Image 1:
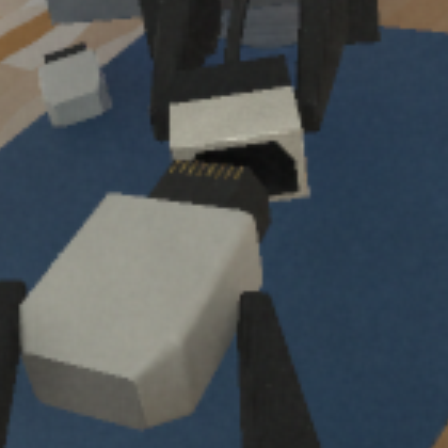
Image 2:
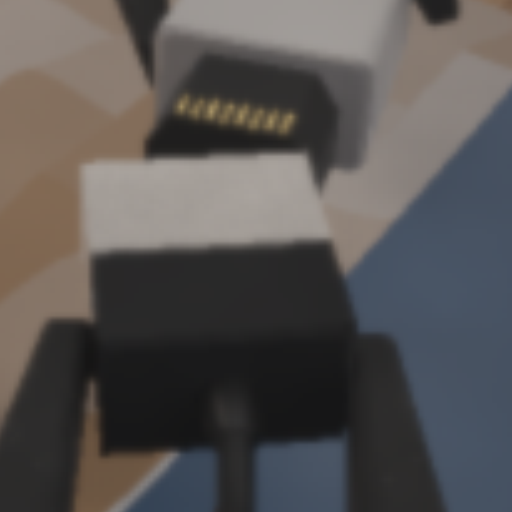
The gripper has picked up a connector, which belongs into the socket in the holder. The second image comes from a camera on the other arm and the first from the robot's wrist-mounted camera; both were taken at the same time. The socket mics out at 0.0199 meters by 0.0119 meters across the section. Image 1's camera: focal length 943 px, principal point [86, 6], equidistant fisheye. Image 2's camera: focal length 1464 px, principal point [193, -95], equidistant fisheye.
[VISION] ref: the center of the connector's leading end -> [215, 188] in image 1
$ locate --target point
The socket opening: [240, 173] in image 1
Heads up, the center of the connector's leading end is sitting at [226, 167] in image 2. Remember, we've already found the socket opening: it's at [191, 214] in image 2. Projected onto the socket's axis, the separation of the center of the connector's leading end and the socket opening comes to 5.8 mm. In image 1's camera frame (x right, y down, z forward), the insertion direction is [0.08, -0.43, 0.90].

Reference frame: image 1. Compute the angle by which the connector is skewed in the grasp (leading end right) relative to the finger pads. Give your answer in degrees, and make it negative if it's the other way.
+24
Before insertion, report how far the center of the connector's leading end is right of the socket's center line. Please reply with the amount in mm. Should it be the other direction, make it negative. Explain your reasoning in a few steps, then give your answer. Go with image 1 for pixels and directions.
Leading end at [215, 188], socket at [240, 173]
Gap along the axis ≈ 5.8 mm
Pushed straight in, it lands at [214, 169]
Its miss has a component of 25.8 px left
Scale that way ≈ 5.66 px/mm
Offset = 25.8 / 5.66 = 4.6 mm
So: -4.6
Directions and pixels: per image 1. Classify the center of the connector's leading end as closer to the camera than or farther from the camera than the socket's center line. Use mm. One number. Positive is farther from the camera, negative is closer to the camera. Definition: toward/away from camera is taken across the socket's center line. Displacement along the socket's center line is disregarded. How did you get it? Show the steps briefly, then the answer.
Image 1: leading end at [215, 188], socket at [240, 173]
Image 2: leading end at [226, 167], socket at [191, 214]
Let g be the gap along the axis, d the offset away from image 1's camera, and s the offset to the right in image 1
s ≈ -4.6 mm
In image 1 it looks 2.1 mm out along the axis: 0.58 g + 0.81 d + 0.02 s = 2.1
In image 2 it looks 4.3 mm out along the axis: 0.62 g - 0.78 d + 0.09 s = 4.3
Solving: g = 5.8 mm, d = -1.4 mm
So: -1.4
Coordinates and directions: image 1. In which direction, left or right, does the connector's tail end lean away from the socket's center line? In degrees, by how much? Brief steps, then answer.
Leading end at [215, 188]
30 mm back along its center line: [140, 306]
If it were straight, that would be at [223, 309]
The difference has a component of 83.3 px left
At about 6.8 px/mm, that's 83.3 / 6.8 = 12.2 mm
Its tail end leans asin(12.2 / 30) = 24° that way, so its leading end points right
So: 24° left
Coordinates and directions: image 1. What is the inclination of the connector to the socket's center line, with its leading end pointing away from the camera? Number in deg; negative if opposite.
-1
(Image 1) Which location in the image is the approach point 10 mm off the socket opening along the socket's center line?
[244, 208]
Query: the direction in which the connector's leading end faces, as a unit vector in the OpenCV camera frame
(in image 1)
[0.47, -0.44, 0.76]
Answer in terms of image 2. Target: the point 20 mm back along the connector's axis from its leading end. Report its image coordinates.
[273, 73]
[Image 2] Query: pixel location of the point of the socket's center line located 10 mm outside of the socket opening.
[181, 159]
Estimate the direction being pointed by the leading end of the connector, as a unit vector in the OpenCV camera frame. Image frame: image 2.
[-0.30, 0.42, -0.86]
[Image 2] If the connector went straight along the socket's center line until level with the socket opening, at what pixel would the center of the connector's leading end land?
[234, 199]
